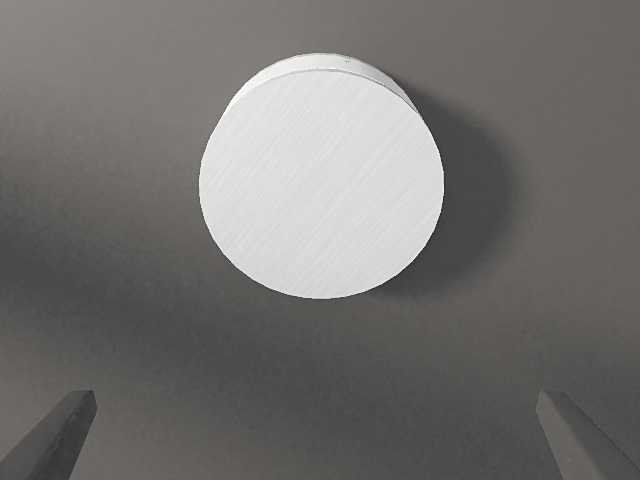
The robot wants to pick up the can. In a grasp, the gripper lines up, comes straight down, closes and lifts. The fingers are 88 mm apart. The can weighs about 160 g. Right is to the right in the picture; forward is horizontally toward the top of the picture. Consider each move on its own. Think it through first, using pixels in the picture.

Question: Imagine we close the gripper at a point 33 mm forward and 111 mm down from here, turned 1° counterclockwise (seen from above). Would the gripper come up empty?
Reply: Open fingertips: [189, 102] and [443, 99]
Their height above the table: 21 mm
Way in: clear.
The fingers overlap it by 14 mm from their tips.
They meet a corner or a slope.
That's too steep for friction to hold.
Answer: Yes

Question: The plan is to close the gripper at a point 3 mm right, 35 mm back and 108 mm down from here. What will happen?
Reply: Open fingertips: [215, 273] and [435, 273]
Their height above the table: 23 mm
Way in: clear.
The fingers overlap it by 12 mm from their tips.
They only catch its edge, so the first finger pushes it aside.
Answer: A finger catches its edge, and pushes it aside.
